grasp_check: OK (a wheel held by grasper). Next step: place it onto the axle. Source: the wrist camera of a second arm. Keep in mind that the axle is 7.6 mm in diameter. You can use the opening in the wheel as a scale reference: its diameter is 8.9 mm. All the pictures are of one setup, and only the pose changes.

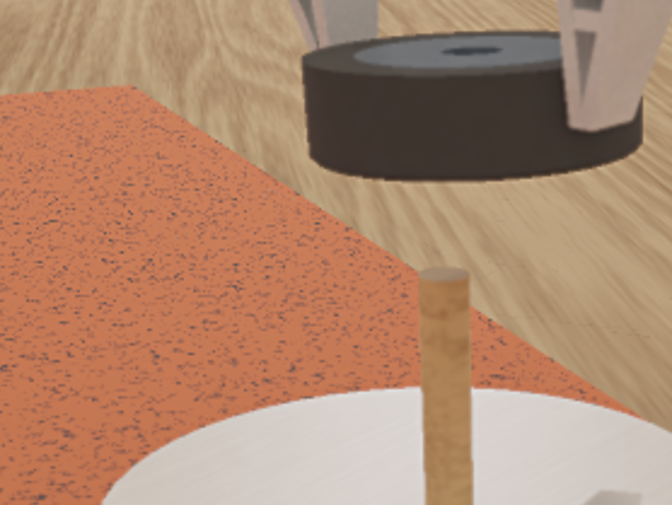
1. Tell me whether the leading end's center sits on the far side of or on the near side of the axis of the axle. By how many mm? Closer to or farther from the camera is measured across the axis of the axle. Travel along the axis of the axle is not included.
far side, 4.8 mm
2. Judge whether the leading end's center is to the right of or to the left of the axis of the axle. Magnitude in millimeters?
right, 5.2 mm
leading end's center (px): [476, 149]
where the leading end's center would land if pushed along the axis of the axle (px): [478, 264]

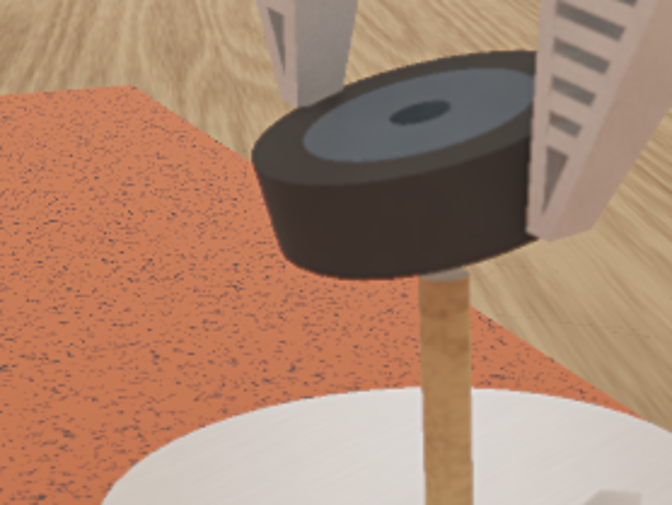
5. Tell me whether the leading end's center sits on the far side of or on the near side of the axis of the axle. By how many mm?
near side, 1.8 mm
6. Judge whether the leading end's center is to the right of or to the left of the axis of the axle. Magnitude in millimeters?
right, 0.5 mm
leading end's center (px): [445, 205]
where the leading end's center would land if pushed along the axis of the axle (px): [447, 277]

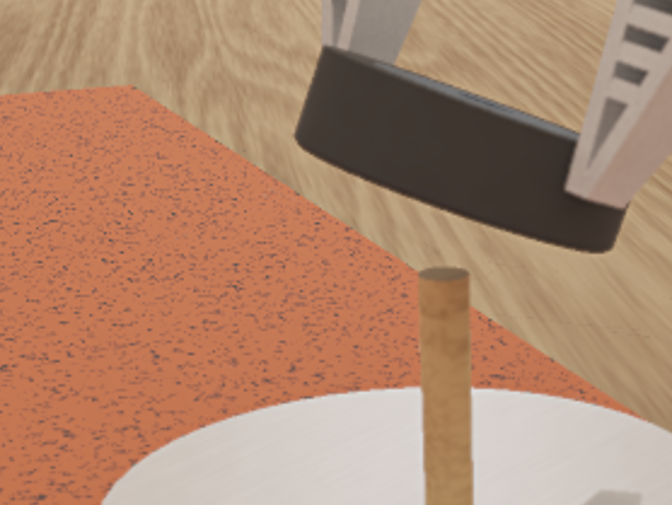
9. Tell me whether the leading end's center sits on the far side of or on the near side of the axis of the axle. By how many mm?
far side, 1.4 mm
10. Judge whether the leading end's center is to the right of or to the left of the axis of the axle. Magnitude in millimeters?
right, 1.7 mm
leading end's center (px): [453, 197]
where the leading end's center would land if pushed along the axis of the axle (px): [455, 271]
